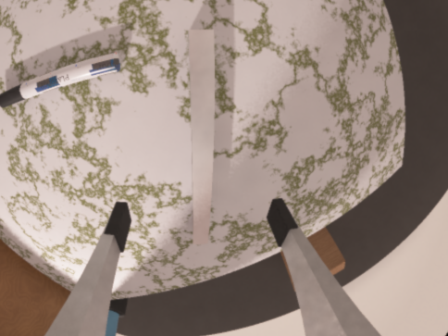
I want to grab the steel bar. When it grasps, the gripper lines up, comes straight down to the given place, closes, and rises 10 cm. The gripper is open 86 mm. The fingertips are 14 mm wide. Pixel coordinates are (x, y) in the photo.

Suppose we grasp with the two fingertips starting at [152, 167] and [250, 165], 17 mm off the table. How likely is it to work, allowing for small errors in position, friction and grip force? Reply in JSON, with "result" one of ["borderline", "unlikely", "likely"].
{"result": "borderline"}
